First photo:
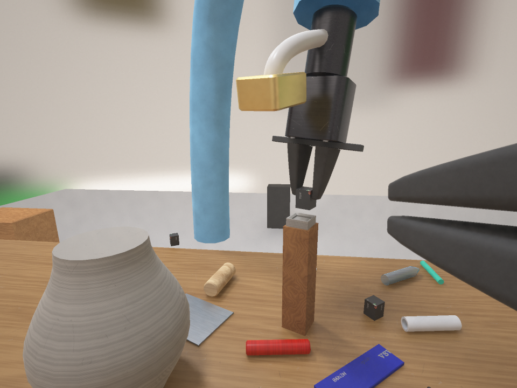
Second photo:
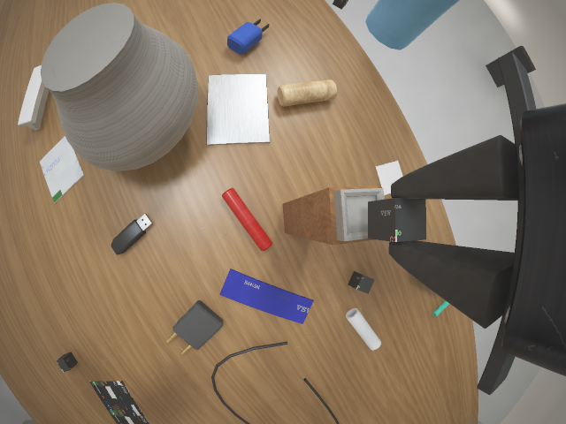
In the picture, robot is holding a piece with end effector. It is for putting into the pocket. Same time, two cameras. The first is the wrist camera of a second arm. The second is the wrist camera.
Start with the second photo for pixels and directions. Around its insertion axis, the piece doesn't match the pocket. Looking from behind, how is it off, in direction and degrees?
Clockwise by 4°
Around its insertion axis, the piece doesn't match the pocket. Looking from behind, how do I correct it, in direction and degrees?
Counter-clockwise by 4°
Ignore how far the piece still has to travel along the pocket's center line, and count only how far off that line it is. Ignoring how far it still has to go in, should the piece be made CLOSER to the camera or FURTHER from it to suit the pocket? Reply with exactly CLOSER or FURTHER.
CLOSER
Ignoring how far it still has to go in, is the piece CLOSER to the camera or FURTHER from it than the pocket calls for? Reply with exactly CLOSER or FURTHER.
FURTHER
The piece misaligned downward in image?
Yes
